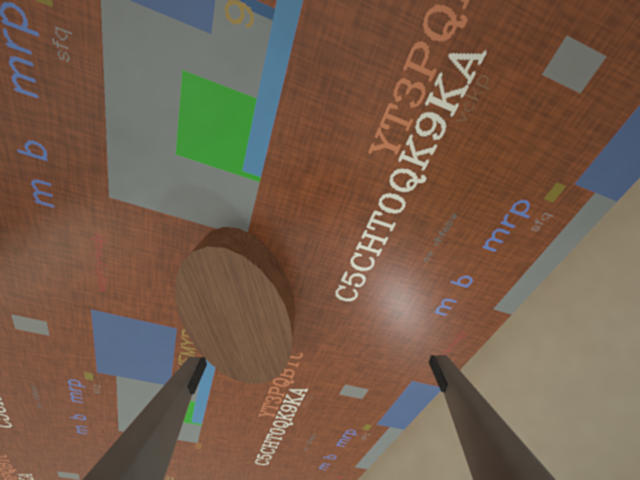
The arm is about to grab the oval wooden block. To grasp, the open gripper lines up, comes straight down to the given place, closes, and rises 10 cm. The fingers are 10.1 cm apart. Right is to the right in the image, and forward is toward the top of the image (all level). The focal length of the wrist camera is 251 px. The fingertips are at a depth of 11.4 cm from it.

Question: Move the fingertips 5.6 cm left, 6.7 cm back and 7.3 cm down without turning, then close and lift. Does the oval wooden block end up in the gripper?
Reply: Yes.

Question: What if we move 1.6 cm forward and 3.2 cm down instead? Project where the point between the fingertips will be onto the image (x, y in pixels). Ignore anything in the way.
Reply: [317, 287]

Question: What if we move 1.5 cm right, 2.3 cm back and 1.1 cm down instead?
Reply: [346, 369]

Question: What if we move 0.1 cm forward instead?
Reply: [318, 358]

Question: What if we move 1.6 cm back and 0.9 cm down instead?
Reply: [318, 364]

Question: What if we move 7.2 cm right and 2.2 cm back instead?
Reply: [463, 387]

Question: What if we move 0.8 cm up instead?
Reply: [318, 376]

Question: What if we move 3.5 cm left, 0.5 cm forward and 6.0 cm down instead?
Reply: [264, 272]

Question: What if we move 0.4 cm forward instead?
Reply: [318, 353]
